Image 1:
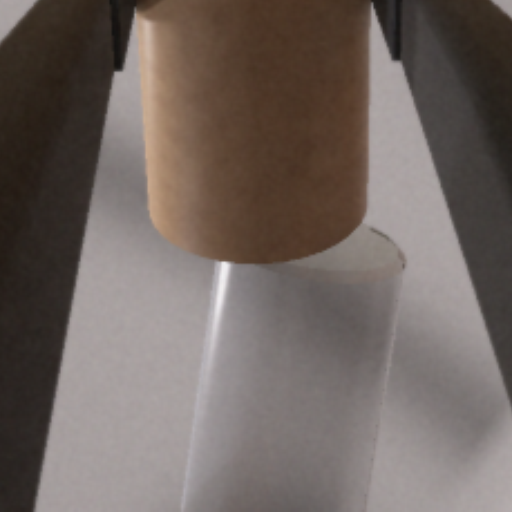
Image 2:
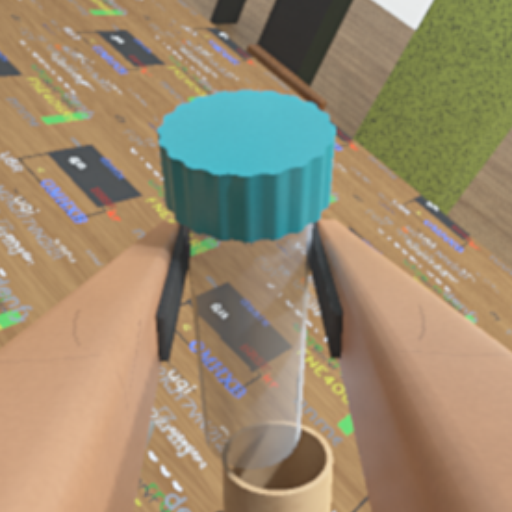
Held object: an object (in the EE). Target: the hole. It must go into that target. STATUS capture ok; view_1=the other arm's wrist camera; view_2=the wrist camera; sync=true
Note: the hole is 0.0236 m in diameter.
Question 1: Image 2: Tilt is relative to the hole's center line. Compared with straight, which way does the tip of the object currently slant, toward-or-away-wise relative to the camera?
Away from the camera
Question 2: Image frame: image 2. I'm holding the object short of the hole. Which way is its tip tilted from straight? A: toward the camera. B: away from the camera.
B
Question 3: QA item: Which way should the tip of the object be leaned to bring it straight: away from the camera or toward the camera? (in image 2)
The tip should be leaned 16.7° toward the camera.
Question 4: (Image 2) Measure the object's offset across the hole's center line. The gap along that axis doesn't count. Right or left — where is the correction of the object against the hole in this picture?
Right
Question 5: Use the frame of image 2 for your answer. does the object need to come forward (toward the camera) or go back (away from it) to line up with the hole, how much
forward, 3 mm
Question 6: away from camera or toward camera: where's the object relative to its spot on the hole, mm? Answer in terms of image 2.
away from camera, 3 mm
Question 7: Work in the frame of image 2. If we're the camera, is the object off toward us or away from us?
away from us
